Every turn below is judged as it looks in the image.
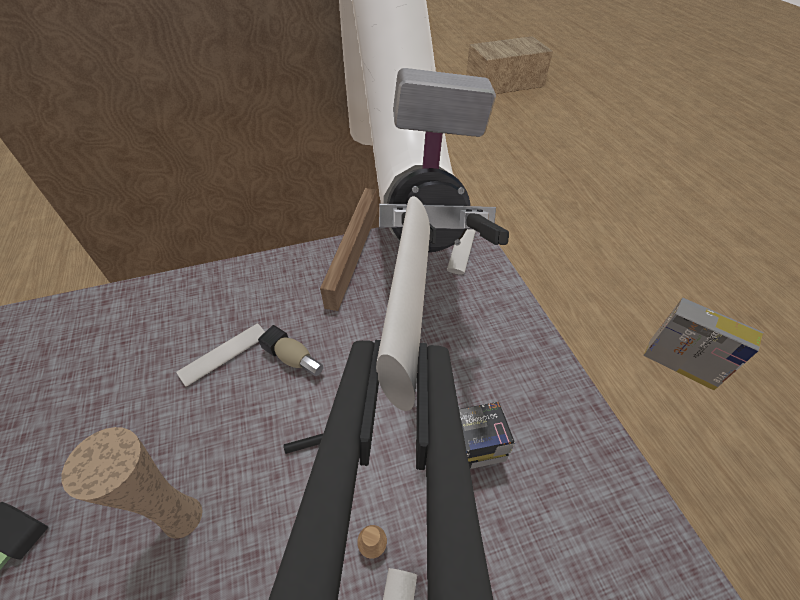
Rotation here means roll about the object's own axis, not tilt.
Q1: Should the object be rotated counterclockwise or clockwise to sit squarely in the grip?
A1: clockwise
